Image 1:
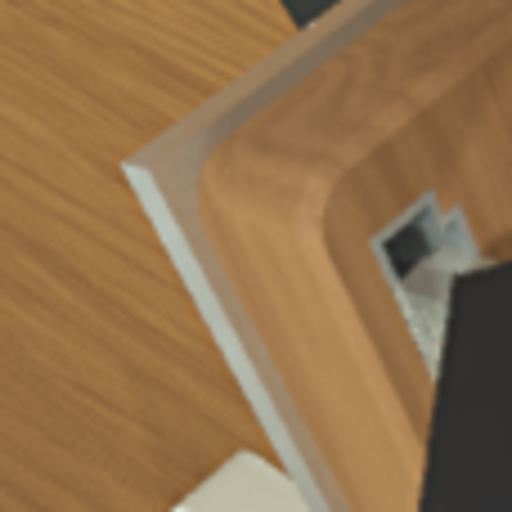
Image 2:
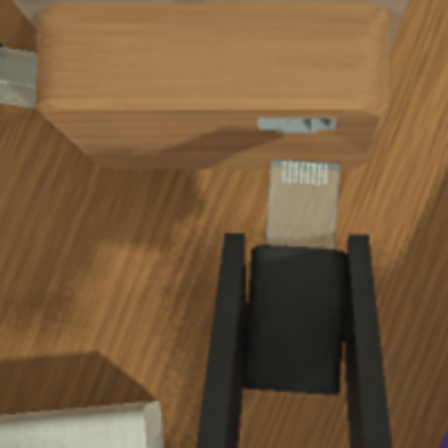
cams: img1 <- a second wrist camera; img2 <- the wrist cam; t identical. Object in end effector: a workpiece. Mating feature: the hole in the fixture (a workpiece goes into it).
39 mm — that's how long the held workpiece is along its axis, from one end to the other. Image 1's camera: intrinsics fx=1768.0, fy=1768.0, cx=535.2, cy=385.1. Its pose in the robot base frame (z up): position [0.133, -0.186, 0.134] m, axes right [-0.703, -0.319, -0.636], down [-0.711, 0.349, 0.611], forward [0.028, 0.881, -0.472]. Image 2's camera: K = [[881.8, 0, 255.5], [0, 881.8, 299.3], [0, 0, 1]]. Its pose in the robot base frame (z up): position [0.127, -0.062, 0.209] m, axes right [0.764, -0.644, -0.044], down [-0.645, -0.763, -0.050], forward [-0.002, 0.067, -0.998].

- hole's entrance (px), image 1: (426,272)
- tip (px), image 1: (436,314)
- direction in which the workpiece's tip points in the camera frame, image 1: [-0.70, -0.25, 0.66]
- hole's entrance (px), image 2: (296,123)
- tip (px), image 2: (305,164)
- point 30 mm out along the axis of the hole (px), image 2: (295,289)
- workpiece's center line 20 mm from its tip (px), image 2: (297,279)
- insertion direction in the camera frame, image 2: [0.01, -1.00, 0.05]
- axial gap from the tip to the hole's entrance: 8.8 mm
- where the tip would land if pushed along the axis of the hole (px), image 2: (305,114)
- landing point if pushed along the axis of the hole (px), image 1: (376,298)
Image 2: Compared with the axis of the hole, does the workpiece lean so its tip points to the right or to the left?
right
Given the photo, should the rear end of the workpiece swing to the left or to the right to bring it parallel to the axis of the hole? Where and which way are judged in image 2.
right
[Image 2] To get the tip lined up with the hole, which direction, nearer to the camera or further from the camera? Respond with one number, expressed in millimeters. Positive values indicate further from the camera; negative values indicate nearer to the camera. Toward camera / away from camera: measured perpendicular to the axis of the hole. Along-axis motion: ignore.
+6.5
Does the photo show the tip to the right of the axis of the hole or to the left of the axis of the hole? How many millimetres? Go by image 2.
1.6 mm right
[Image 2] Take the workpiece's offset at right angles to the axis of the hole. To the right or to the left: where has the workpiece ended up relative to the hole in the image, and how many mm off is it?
To the right, 1.6 mm
